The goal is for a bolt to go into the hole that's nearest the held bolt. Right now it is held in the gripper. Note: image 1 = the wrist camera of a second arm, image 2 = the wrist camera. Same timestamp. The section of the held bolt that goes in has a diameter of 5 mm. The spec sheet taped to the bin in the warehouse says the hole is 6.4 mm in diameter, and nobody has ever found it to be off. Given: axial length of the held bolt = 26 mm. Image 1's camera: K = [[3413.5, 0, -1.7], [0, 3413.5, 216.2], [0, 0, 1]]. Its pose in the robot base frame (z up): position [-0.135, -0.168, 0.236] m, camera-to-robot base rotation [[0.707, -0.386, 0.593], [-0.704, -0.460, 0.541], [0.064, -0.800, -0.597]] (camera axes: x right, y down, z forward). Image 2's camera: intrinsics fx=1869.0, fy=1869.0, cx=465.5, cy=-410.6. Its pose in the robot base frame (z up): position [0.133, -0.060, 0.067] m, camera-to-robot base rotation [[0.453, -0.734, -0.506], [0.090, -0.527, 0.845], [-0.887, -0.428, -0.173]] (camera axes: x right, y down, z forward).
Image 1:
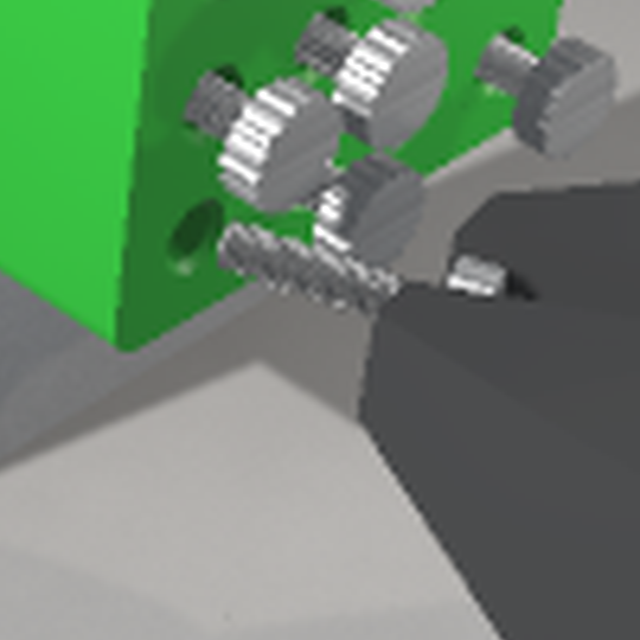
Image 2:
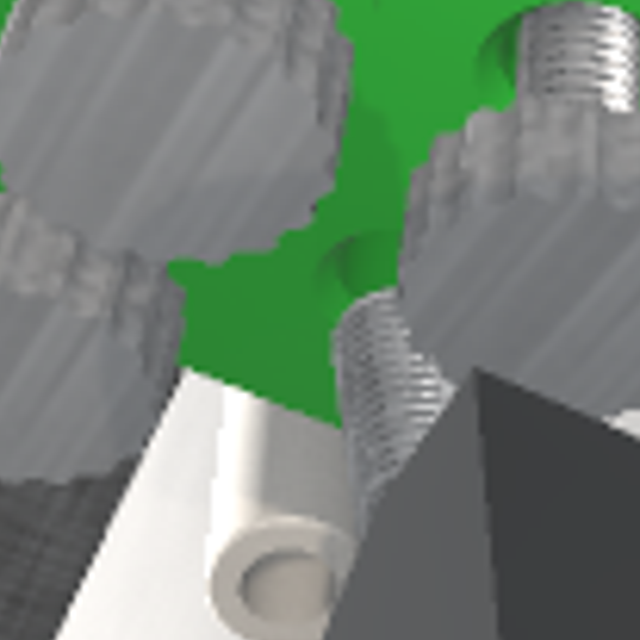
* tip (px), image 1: [224, 242]
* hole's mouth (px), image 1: [195, 237]
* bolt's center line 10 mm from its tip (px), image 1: [325, 276]
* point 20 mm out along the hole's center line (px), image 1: [356, 338]
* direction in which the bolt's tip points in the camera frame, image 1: [-0.92, -0.32, 0.23]
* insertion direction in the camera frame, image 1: [-0.70, -0.46, 0.54]
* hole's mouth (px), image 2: [406, 292]
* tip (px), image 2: [390, 337]
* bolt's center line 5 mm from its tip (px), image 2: [404, 415]
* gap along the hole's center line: 3.0 mm
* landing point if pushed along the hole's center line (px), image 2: [399, 277]
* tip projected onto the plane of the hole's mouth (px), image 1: [201, 228]
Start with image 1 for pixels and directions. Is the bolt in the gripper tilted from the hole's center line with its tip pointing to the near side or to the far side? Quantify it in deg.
near side, 20 deg
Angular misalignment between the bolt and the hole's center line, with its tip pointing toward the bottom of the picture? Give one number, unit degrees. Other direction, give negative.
13
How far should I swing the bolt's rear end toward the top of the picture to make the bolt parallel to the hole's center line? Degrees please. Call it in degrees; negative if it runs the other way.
-13
